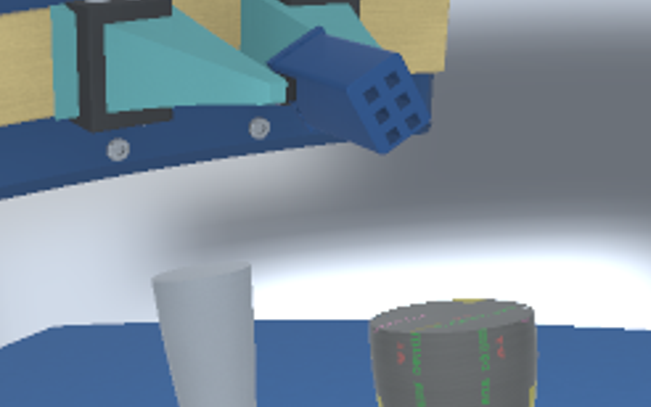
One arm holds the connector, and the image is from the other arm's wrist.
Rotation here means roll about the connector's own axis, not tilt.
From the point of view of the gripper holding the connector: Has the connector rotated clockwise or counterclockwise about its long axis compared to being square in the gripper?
Clockwise

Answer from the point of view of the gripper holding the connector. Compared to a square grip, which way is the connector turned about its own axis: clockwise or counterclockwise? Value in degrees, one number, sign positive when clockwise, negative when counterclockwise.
31

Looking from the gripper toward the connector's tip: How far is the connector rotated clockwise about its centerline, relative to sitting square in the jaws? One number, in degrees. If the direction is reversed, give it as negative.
31

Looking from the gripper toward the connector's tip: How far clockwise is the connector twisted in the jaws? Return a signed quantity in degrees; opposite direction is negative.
31
